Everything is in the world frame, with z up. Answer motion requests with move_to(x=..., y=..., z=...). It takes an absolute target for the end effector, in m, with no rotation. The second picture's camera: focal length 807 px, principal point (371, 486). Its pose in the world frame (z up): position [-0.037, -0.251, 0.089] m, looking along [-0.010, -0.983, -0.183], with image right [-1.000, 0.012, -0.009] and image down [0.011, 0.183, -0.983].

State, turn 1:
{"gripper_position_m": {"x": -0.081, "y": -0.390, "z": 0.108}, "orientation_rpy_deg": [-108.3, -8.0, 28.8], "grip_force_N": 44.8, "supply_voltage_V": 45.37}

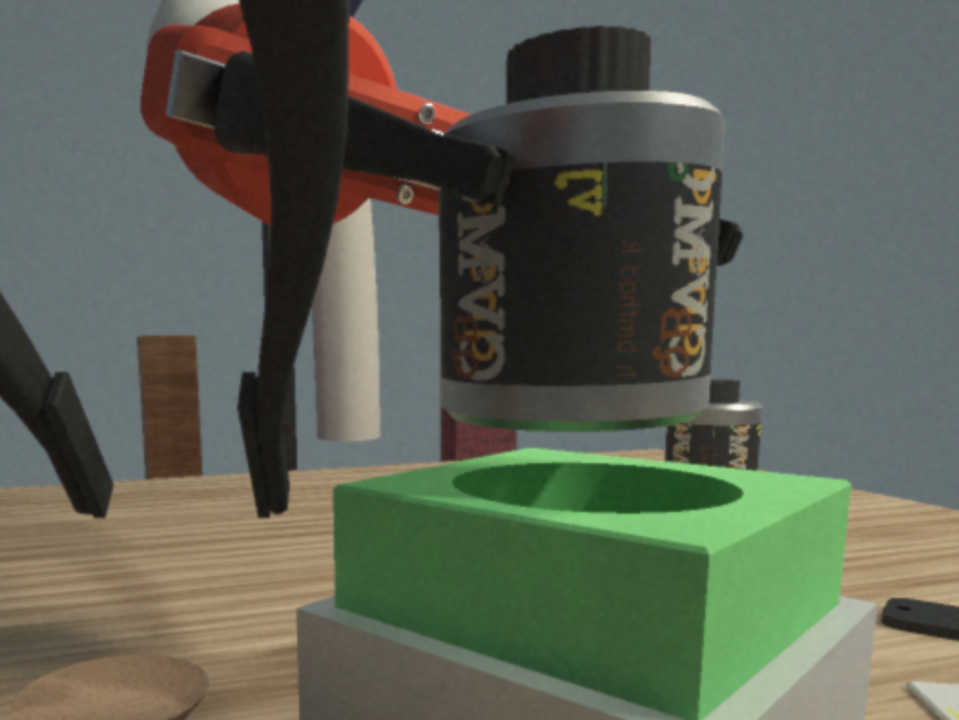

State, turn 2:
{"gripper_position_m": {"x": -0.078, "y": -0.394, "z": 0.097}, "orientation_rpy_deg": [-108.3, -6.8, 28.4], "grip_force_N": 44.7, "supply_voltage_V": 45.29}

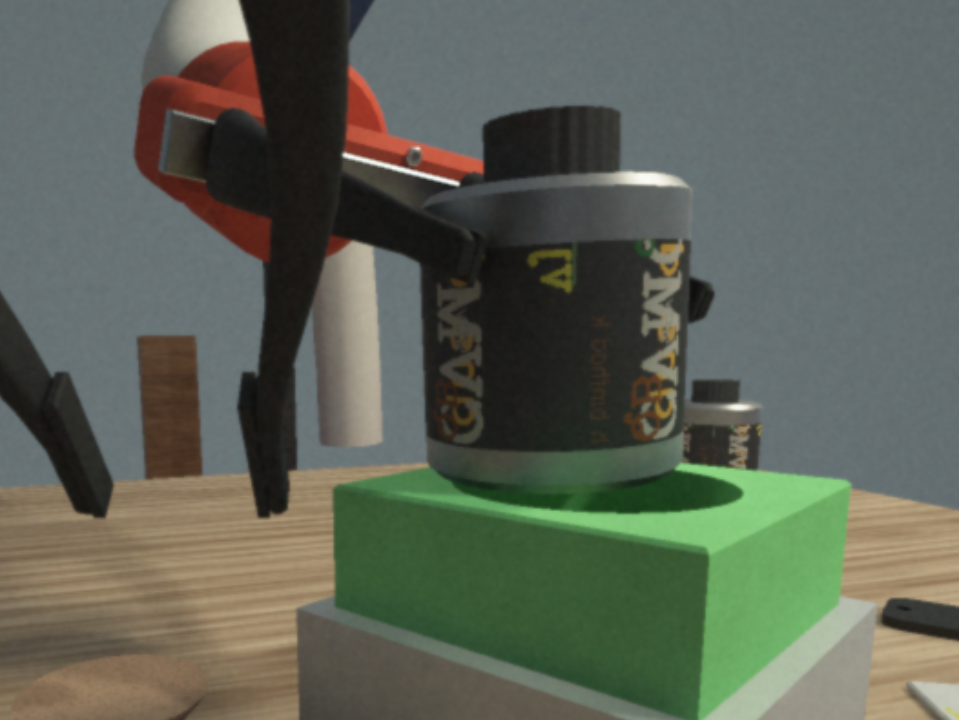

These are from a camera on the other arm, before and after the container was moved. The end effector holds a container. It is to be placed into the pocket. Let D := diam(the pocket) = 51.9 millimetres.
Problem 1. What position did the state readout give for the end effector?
{"x": -0.078, "y": -0.394, "z": 0.097}
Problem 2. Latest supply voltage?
45.29 V
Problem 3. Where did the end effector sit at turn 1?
{"x": -0.081, "y": -0.390, "z": 0.108}
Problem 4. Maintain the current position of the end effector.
move_to(x=-0.078, y=-0.394, z=0.097)
